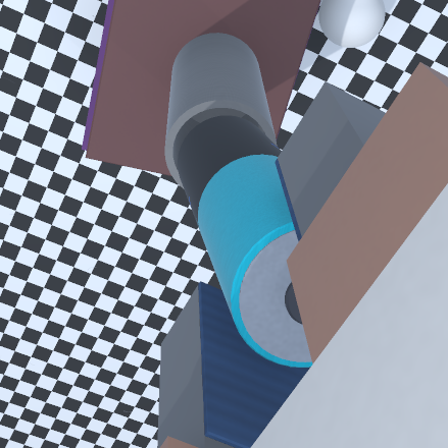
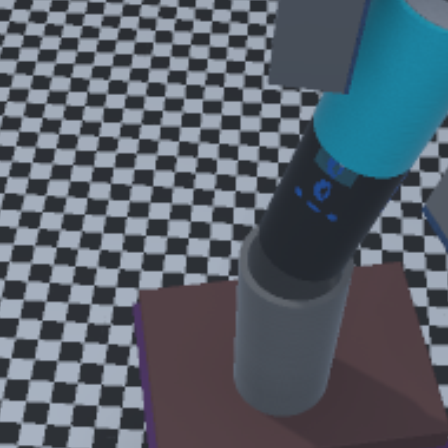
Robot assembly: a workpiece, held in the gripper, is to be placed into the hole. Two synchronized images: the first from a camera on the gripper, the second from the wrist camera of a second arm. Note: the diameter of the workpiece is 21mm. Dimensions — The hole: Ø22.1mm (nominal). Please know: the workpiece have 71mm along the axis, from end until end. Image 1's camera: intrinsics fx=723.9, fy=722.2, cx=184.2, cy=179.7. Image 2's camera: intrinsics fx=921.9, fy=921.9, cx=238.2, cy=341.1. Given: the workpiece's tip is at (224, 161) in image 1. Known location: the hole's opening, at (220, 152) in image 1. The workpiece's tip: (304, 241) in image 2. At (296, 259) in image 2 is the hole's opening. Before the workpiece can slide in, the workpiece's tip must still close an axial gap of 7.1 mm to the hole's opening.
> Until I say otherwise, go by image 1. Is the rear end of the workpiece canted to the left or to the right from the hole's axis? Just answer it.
right

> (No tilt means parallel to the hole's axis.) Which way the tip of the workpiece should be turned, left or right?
It should be turned to the right.

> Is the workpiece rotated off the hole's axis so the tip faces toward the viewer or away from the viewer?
away

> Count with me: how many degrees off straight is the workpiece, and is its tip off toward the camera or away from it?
11 degrees, away from the camera.

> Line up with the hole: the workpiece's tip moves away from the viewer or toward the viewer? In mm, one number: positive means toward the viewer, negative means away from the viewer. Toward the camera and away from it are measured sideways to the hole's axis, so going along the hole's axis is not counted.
-1.0

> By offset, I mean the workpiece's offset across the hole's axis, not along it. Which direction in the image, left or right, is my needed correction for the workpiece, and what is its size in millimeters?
Left, 0.7 mm

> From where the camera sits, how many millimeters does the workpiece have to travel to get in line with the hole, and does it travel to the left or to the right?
0.7 mm, to the left
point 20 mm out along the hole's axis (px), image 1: (223, 194)
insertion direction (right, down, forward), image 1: [0.02, -0.46, 0.89]
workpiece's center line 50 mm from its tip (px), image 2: (397, 79)
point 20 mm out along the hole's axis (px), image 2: (303, 202)
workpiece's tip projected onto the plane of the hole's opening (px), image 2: (301, 260)
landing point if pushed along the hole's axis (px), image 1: (223, 148)

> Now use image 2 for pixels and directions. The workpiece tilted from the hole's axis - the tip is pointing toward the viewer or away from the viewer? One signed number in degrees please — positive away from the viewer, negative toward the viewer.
0
